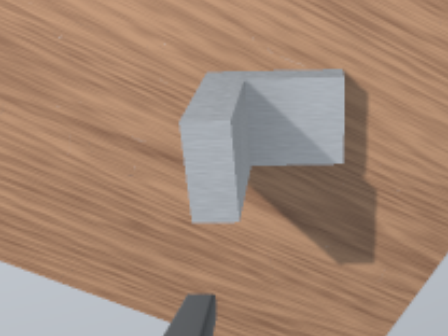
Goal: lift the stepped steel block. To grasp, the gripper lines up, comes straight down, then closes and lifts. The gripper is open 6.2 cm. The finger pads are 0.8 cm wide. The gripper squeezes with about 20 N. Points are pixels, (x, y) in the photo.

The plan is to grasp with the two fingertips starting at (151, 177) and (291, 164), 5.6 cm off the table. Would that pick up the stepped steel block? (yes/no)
yes
